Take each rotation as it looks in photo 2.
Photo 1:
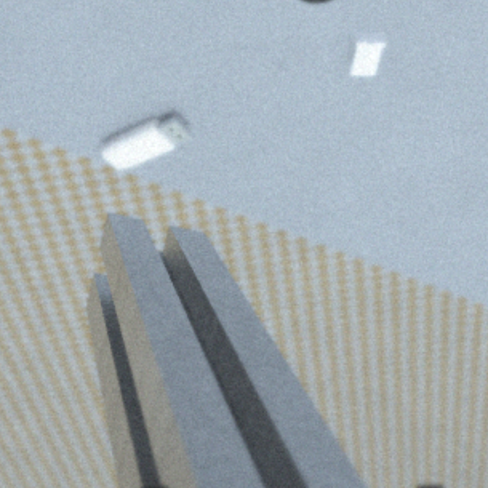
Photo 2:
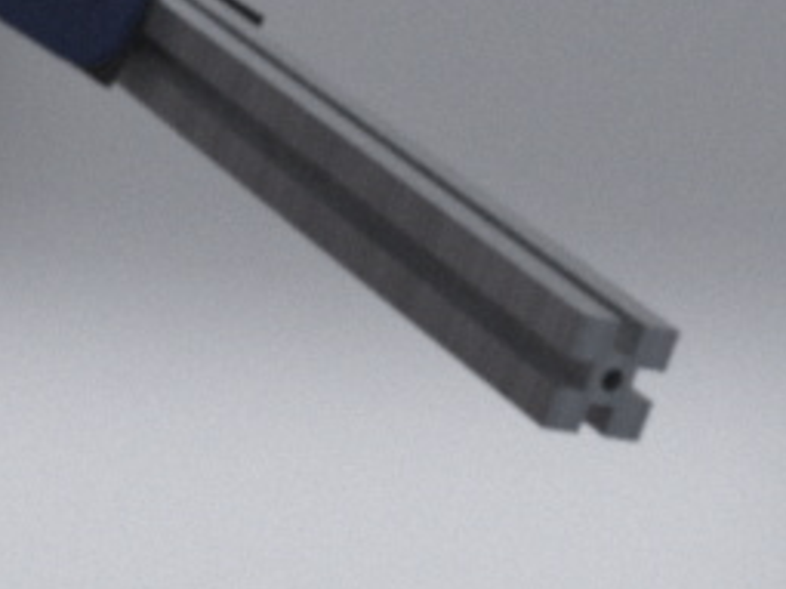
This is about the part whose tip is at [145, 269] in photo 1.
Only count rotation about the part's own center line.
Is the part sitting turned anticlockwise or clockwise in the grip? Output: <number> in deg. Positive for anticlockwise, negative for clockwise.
14.0
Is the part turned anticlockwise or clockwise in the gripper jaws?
anticlockwise
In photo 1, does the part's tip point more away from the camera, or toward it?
away
